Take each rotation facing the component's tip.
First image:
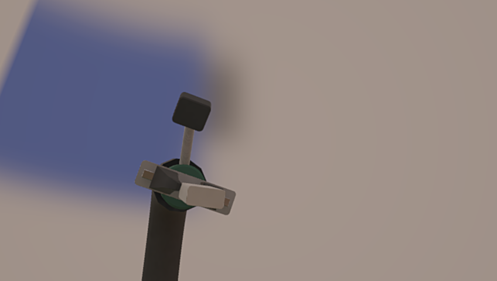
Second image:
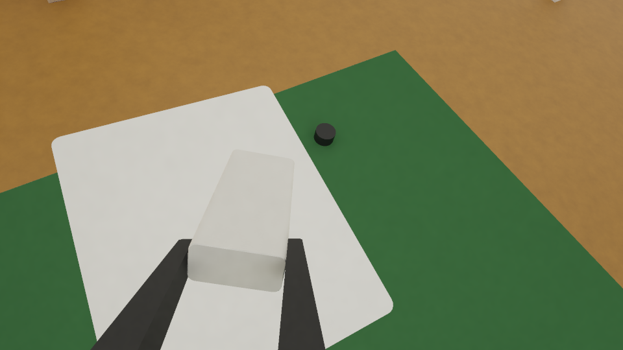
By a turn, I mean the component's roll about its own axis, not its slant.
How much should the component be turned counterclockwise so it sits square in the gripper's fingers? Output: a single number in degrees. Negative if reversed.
-11
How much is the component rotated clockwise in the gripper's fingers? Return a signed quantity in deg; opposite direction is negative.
-11
